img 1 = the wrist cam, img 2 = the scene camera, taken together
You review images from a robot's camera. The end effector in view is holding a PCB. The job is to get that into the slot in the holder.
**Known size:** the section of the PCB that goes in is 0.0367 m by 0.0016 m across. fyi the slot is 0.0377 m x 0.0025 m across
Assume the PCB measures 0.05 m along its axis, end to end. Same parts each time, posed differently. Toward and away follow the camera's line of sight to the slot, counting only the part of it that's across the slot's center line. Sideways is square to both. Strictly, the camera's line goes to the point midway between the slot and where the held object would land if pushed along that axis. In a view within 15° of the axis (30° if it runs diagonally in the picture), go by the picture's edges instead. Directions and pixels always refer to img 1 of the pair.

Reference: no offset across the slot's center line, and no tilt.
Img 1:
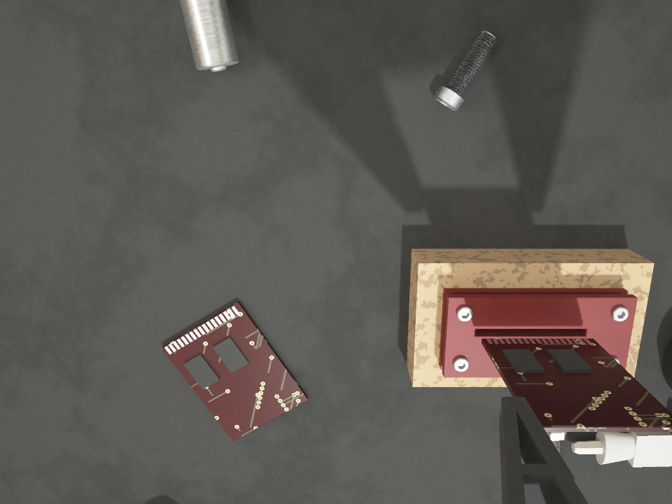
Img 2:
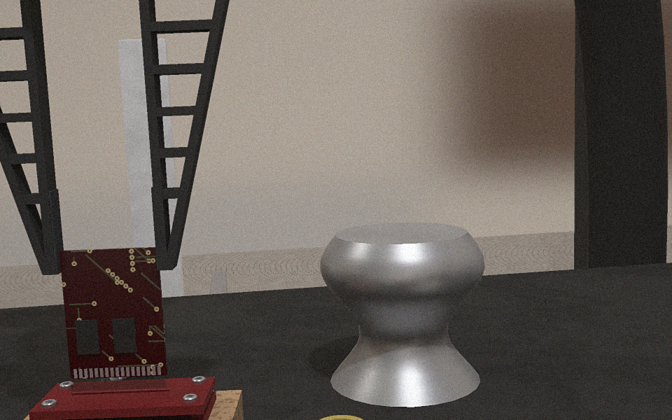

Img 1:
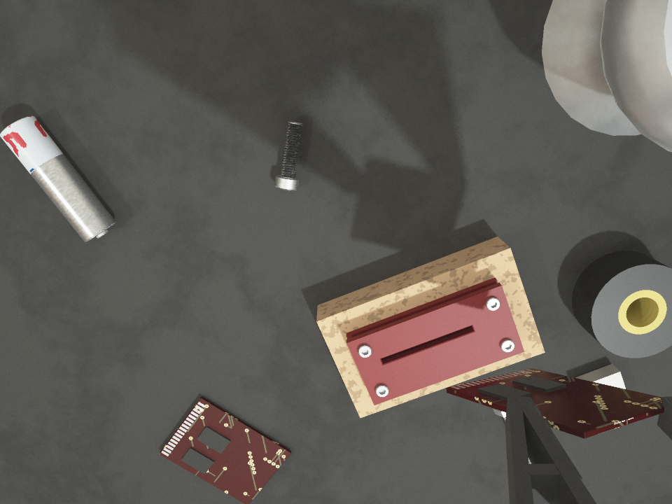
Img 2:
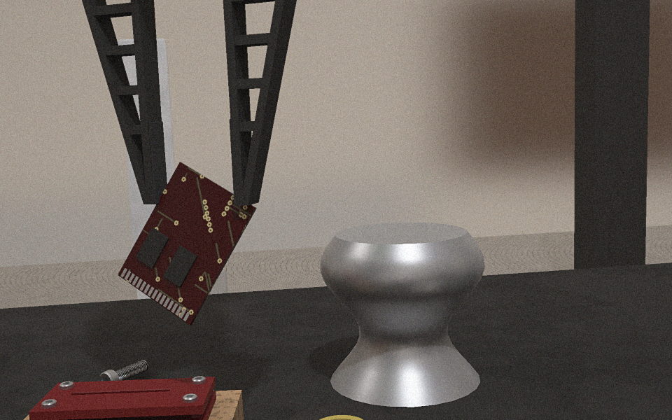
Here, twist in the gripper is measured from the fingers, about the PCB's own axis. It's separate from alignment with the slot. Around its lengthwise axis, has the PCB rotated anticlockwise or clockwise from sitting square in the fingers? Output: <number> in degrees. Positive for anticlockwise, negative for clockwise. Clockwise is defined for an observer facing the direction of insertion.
4
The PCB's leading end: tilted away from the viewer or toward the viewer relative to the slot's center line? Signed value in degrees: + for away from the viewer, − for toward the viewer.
3
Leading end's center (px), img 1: [490, 379]

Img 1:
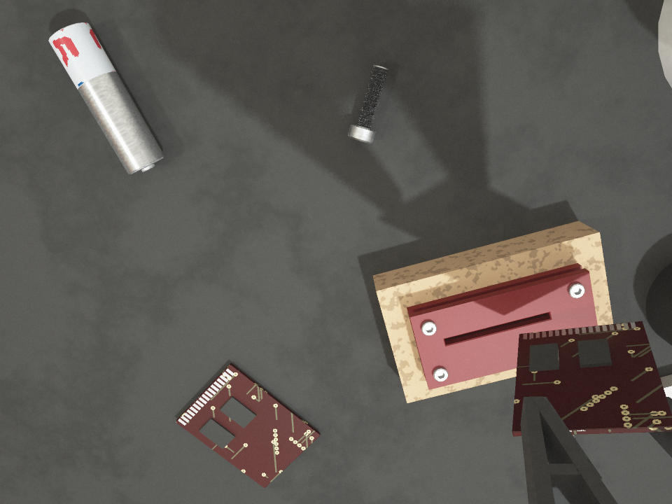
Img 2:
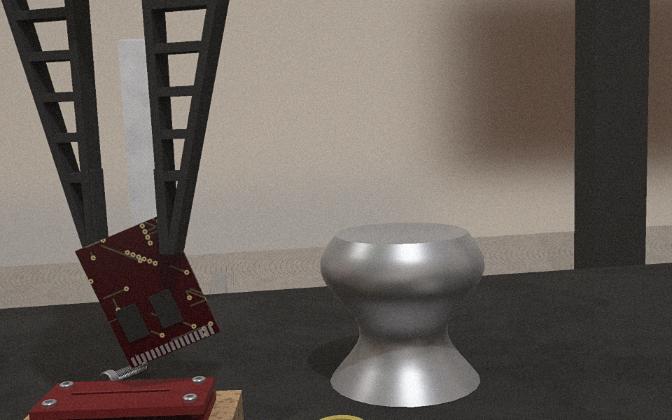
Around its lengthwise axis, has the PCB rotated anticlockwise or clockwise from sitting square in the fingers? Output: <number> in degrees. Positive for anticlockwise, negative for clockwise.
19
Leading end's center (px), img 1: [578, 329]

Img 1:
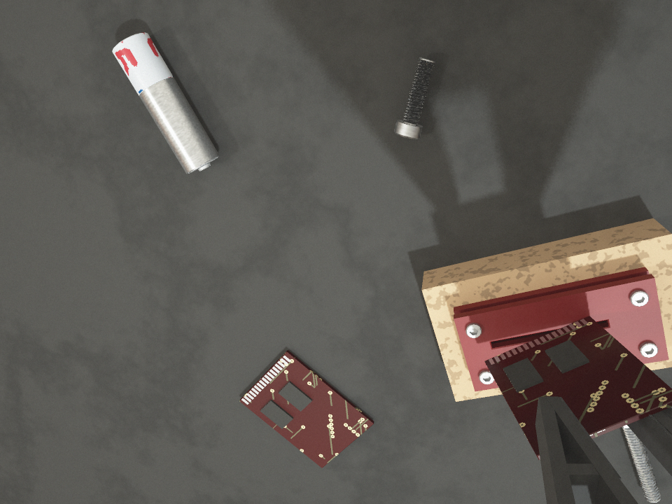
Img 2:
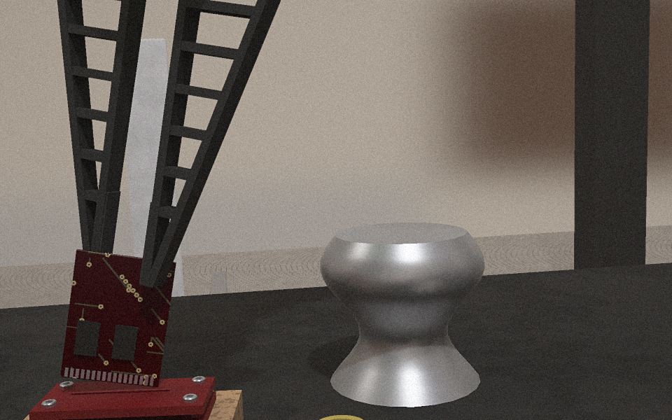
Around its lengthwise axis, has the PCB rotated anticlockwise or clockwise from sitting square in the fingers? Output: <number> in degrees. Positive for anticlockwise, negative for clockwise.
26
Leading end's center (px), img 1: [536, 340]

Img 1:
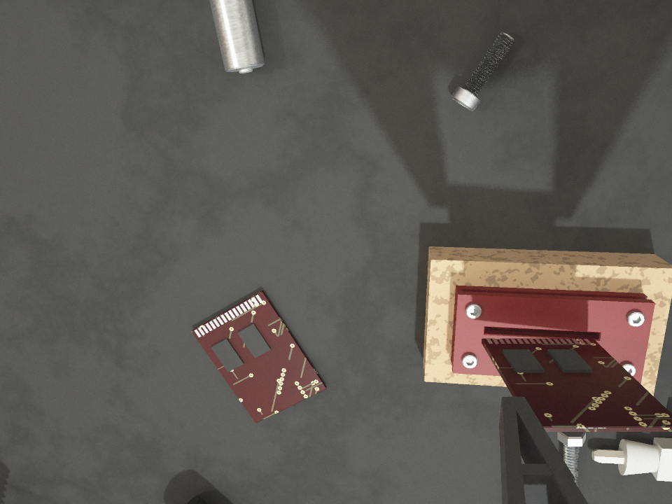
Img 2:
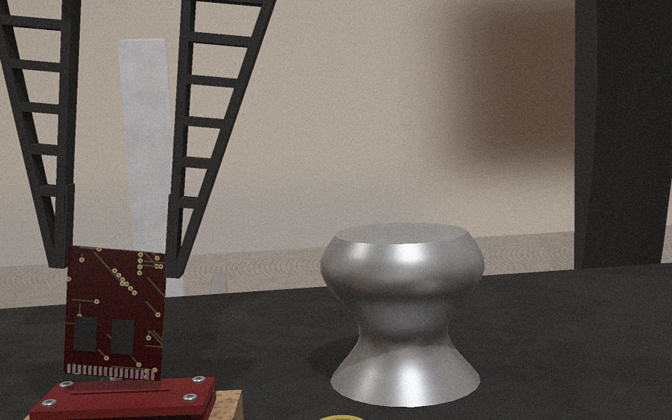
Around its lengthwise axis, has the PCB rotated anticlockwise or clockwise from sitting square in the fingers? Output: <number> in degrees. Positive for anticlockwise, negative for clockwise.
0
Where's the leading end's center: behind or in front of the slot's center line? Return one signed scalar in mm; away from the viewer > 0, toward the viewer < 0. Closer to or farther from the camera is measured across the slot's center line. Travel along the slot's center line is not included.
-1.5
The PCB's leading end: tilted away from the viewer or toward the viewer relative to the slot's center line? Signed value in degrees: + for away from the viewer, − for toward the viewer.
-4
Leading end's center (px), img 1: [537, 340]
